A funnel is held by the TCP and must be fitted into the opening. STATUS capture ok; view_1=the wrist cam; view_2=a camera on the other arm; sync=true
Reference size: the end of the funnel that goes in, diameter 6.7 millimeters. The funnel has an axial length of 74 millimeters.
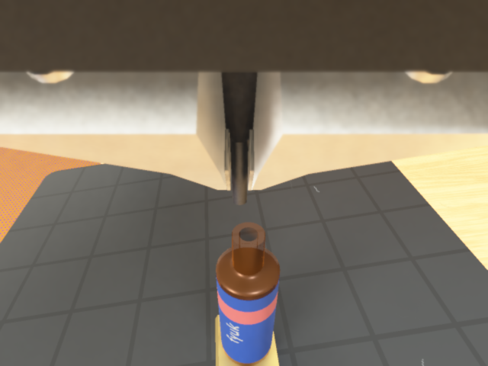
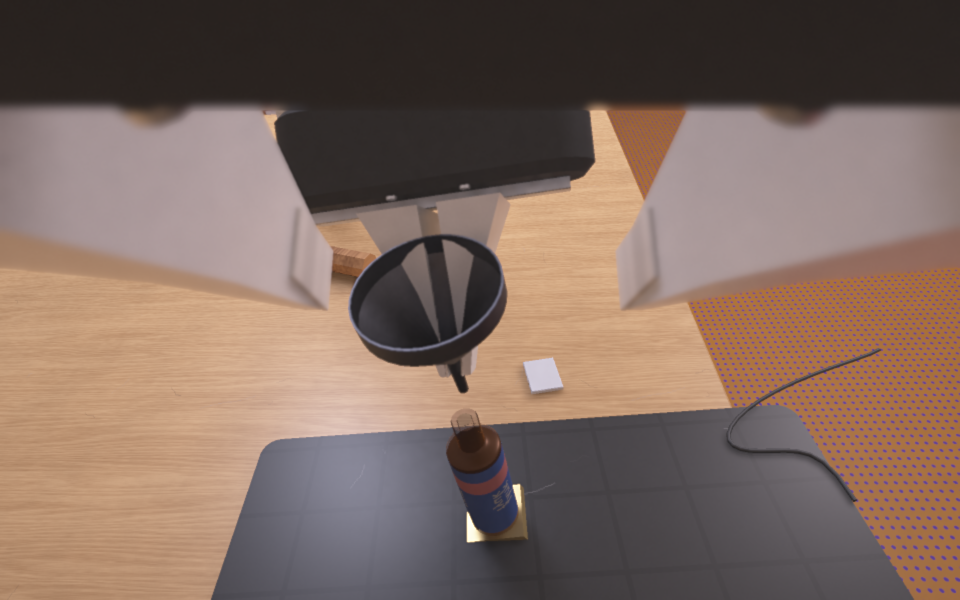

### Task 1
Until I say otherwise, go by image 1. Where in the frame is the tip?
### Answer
(239,201)

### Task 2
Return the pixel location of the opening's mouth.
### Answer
(248,234)

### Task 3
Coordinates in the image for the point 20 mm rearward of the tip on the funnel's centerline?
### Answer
(239,154)

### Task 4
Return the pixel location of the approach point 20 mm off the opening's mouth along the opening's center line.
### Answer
(249,199)

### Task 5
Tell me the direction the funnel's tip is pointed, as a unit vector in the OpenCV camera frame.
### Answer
[0.01, 0.87, 0.49]

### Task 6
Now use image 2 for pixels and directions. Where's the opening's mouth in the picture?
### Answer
(464,419)

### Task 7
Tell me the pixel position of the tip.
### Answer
(463,389)

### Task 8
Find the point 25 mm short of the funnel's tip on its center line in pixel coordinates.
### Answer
(452,359)

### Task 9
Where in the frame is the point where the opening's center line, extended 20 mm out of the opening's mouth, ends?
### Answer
(456,394)

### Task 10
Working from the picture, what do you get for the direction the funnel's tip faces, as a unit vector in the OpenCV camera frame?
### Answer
[0.20, 0.68, 0.71]

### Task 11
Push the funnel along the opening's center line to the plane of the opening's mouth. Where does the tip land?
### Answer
(471,415)

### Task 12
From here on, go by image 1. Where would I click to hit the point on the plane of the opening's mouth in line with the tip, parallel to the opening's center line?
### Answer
(240,238)

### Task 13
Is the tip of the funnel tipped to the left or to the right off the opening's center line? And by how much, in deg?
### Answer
0 degrees

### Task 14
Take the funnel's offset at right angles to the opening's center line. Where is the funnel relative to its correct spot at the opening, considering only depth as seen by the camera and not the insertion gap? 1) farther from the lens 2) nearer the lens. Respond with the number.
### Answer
2

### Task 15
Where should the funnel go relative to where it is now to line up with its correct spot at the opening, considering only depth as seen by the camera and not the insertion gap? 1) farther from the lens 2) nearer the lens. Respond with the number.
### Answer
1

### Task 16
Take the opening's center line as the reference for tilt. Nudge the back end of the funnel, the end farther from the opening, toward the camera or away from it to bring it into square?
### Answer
Toward the camera

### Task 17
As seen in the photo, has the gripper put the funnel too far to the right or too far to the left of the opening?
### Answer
It has put it too far to the left.

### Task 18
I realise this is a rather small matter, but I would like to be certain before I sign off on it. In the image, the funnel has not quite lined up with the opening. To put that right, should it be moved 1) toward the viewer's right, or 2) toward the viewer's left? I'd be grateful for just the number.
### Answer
1

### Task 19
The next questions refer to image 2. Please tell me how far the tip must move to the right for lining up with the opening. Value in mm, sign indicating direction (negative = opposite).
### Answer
-4
